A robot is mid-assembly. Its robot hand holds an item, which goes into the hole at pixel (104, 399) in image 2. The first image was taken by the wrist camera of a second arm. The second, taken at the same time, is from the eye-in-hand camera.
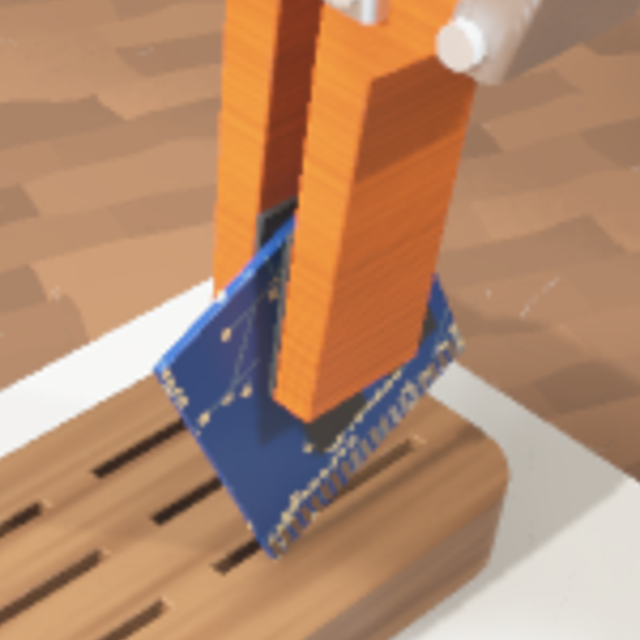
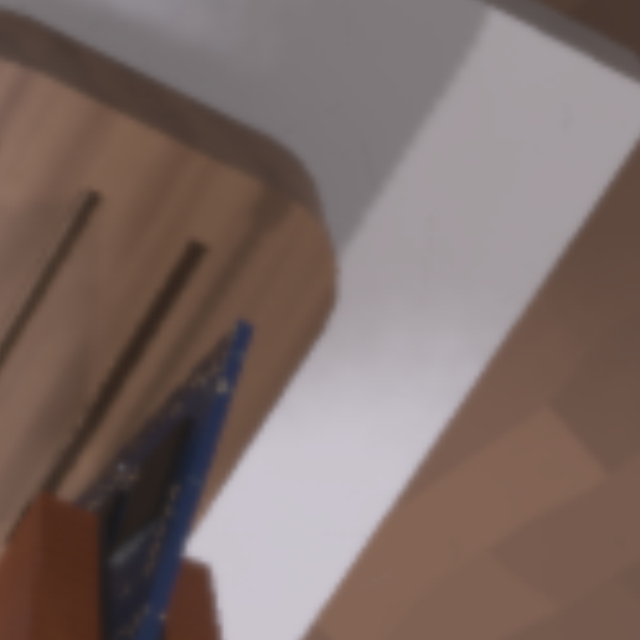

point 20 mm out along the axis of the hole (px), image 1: (338, 388)
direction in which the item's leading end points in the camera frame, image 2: [0.28, -0.60, 0.75]
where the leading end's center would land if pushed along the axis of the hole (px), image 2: (151, 376)
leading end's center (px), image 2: (154, 422)
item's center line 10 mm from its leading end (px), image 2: (126, 505)
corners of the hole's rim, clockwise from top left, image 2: (190, 239), (208, 247), (22, 550), (4, 543)
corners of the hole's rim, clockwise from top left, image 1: (211, 564), (412, 434), (423, 442), (222, 573)
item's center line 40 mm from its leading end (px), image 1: (278, 269)
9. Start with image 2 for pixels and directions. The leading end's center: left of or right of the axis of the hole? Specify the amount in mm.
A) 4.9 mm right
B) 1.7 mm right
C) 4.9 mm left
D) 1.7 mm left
A
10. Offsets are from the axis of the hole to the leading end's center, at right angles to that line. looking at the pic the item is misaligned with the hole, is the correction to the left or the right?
to the left
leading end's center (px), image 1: (367, 450)
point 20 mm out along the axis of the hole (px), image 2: (107, 514)
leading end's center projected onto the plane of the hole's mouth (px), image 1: (360, 497)
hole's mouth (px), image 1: (321, 501)
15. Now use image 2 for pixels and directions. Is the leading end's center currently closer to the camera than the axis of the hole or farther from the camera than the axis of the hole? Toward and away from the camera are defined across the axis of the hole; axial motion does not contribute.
closer
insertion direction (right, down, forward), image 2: [-0.02, -0.32, 0.95]
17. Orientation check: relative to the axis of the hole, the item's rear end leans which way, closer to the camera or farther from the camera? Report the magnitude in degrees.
farther, 20°
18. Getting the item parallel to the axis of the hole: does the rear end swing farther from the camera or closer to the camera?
closer
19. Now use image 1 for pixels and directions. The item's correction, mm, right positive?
-5.1 mm
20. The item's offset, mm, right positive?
5.1 mm
